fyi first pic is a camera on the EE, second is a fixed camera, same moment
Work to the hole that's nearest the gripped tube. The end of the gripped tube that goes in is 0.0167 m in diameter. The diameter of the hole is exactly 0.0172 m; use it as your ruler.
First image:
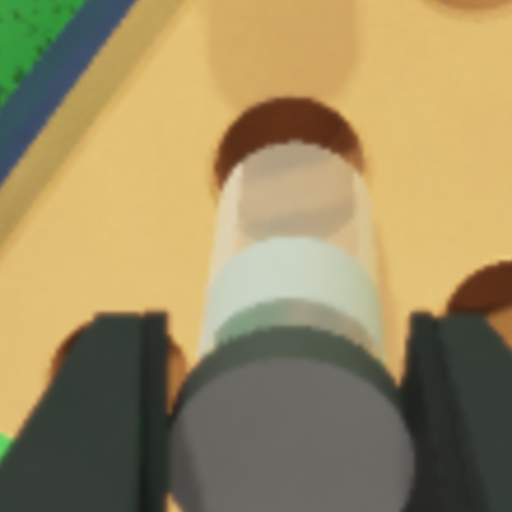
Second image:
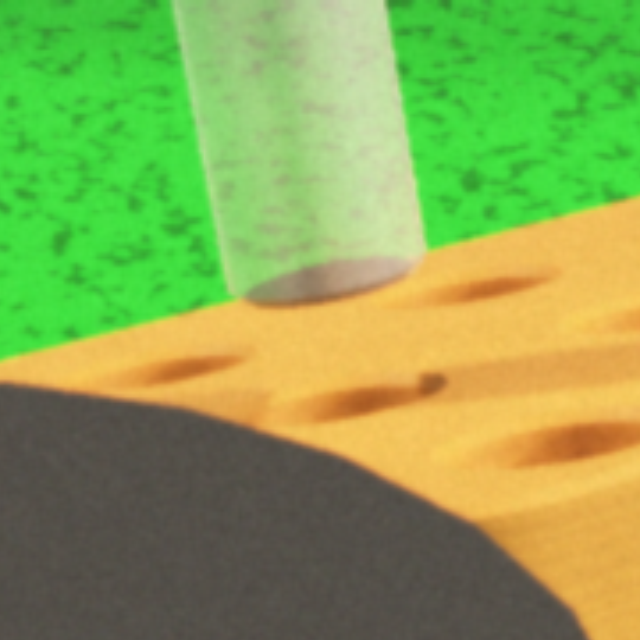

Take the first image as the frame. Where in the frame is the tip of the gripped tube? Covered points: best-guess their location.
(295, 211)
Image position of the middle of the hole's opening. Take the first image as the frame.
(290, 170)
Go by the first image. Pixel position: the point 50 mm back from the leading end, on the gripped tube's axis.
(289, 455)
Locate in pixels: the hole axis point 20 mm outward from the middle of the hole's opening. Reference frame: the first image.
(303, 241)
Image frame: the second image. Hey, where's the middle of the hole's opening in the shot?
(336, 398)
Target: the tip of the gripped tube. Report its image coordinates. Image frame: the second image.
(328, 282)
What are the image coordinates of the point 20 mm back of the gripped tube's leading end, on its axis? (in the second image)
(284, 39)
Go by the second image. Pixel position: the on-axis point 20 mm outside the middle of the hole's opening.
(300, 158)
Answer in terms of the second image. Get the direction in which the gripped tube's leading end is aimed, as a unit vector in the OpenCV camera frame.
[0.20, 0.88, 0.43]
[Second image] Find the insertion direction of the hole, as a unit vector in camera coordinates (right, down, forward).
[0.17, 0.92, 0.36]
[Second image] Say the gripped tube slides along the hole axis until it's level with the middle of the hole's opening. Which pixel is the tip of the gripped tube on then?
(346, 398)
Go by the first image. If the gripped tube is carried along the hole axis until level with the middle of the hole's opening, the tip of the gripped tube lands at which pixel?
(289, 177)
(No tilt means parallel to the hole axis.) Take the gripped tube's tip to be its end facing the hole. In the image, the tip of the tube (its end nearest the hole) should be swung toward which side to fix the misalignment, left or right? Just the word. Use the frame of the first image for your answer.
left
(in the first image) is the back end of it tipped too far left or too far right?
left
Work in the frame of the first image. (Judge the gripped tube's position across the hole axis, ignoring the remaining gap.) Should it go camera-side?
Yes.
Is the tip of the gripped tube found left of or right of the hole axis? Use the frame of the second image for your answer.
Right
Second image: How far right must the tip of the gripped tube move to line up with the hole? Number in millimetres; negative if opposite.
-1
